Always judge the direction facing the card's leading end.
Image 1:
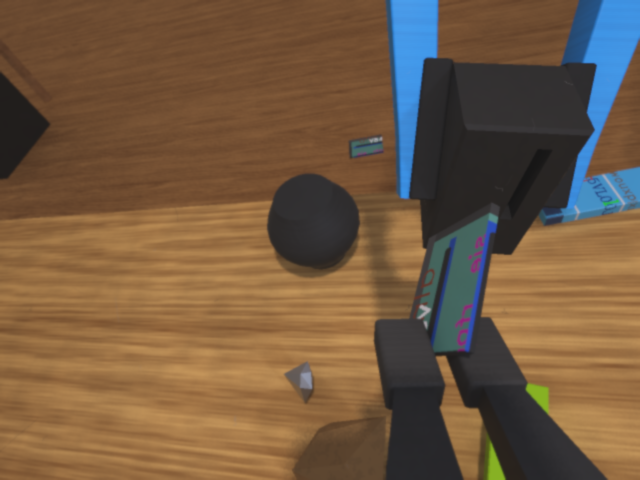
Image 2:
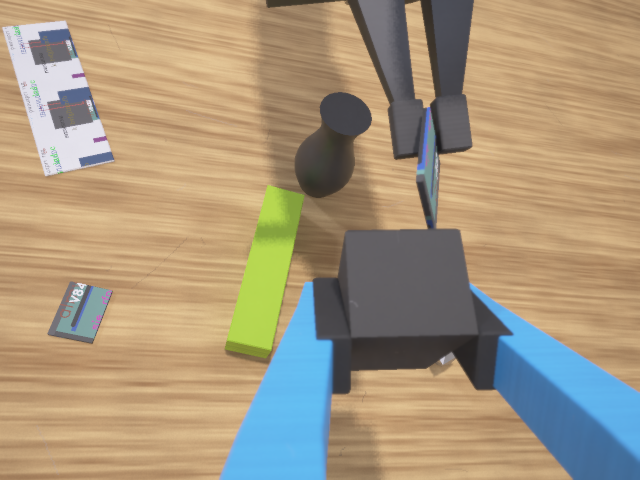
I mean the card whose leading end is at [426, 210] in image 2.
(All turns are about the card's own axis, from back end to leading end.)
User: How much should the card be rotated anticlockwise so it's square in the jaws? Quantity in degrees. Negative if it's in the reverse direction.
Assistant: -19
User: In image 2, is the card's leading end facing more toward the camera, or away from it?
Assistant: Toward
